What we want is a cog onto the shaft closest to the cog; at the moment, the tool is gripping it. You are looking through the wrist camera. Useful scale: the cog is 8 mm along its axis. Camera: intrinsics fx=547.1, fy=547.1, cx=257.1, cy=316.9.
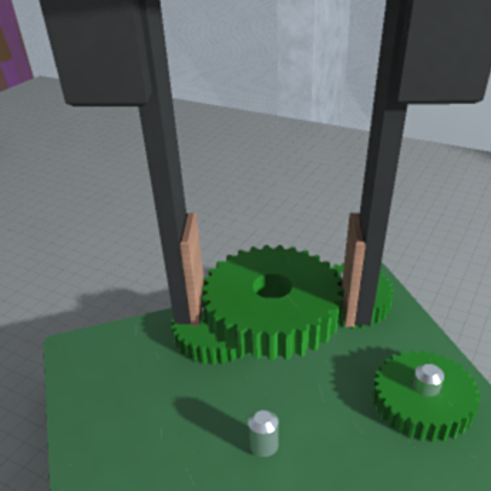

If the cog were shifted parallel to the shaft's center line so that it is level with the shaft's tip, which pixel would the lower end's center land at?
(274, 418)

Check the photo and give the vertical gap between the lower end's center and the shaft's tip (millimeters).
44.0 mm

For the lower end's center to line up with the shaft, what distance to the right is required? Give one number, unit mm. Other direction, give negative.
-3.6

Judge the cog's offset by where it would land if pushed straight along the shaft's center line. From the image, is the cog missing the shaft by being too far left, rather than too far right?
No

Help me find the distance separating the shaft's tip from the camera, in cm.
17.3 cm

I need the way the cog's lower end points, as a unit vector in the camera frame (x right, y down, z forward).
[0.02, 0.74, 0.68]

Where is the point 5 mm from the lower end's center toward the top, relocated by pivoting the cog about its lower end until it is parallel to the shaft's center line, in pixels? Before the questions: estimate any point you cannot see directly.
(272, 295)

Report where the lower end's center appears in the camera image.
(272, 310)
